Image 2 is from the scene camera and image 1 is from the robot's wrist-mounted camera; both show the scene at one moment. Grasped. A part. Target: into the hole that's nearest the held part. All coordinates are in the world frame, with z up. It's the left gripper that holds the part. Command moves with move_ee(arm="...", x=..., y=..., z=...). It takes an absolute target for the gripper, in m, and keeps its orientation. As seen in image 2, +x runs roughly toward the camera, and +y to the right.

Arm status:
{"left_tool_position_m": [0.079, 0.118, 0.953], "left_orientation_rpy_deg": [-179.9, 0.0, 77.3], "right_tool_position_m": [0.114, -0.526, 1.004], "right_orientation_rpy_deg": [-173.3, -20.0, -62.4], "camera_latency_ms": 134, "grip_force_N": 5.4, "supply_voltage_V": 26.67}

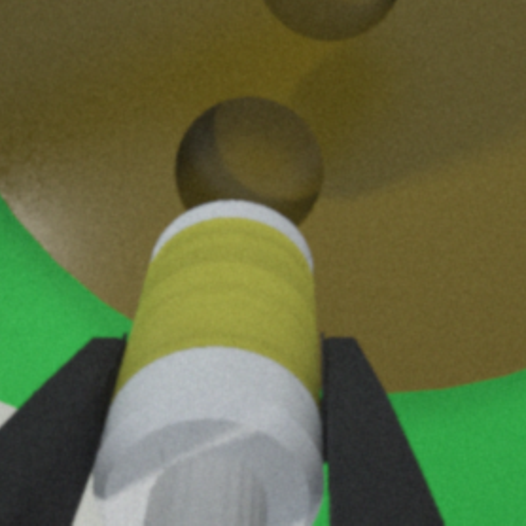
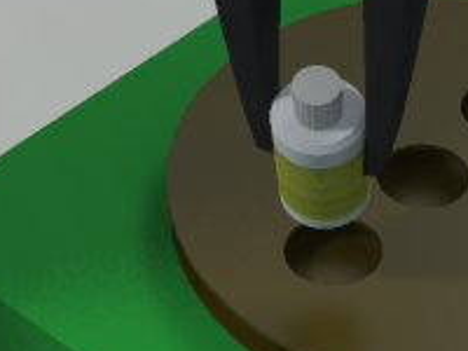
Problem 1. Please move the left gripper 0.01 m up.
move_ee(arm="left", x=0.079, y=0.118, z=0.963)
